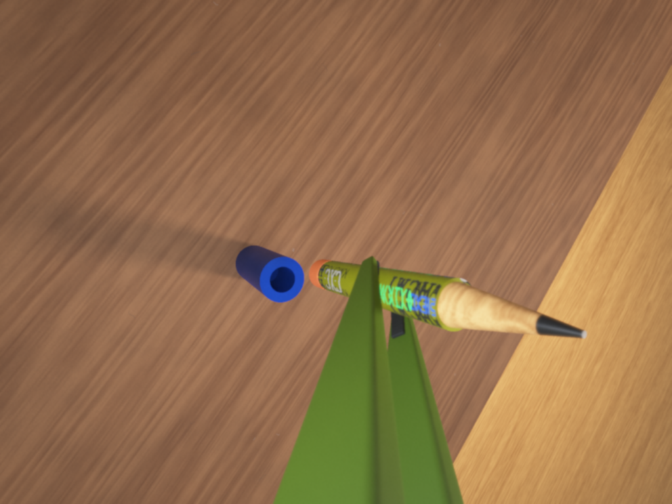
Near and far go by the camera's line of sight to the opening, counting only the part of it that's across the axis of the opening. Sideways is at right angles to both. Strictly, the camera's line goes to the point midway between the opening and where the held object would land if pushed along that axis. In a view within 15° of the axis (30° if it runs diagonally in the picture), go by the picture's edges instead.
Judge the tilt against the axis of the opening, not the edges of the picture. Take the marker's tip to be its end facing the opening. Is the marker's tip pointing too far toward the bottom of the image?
Yes
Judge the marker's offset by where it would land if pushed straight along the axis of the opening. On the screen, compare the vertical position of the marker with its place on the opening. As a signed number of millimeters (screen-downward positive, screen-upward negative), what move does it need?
+11.8 mm
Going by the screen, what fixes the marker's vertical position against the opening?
Bring it lower
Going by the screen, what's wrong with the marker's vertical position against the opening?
It's high
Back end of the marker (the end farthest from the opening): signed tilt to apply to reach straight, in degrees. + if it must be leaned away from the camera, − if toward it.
4°
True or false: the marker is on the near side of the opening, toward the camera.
False
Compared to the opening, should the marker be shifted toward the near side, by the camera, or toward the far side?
Toward the near side, 4.6 mm.
